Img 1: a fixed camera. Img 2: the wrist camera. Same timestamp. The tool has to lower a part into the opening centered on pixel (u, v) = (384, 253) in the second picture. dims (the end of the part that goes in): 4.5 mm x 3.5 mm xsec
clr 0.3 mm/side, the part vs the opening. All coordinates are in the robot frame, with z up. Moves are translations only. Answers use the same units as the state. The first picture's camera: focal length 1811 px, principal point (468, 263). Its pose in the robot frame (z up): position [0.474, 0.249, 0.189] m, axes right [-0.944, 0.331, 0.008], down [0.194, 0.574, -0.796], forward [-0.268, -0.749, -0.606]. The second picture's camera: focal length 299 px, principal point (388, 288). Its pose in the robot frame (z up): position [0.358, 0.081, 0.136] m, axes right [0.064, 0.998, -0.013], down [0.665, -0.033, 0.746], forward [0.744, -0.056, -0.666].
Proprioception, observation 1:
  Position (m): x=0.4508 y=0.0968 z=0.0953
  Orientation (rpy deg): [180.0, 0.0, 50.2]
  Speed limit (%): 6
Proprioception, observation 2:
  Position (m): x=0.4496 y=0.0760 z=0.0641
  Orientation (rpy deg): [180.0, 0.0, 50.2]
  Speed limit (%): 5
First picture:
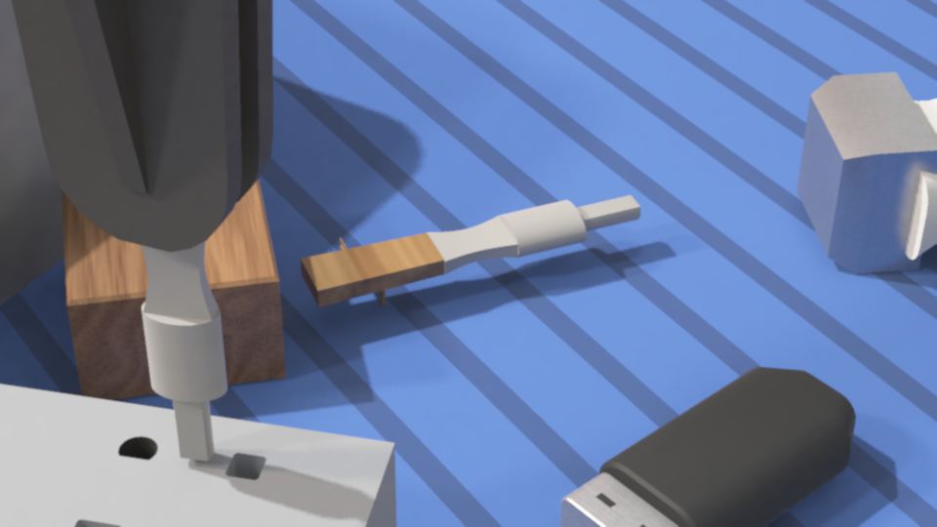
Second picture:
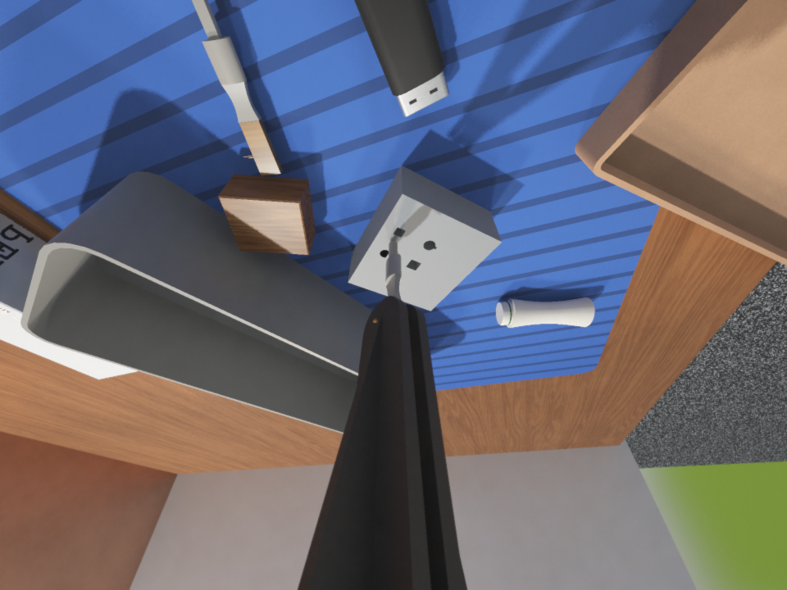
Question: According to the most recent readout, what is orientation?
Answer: [180.0, 0.0, 50.2]
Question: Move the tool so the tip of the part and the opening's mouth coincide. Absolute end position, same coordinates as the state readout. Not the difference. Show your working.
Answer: Now at x=0.4496 y=0.0760 z=0.0641
Move by x=0.0069 y=-0.0046 z=-0.0014
x: 0.4496 + 0.0069 = 0.4565
y: 0.0760 - 0.0046 = 0.0714
z: 0.0641 - 0.0014 = 0.0627
Final answer: x=0.4565 y=0.0714 z=0.0627
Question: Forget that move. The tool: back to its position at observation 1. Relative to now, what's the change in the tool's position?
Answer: x=0.0012 y=0.0208 z=0.0312
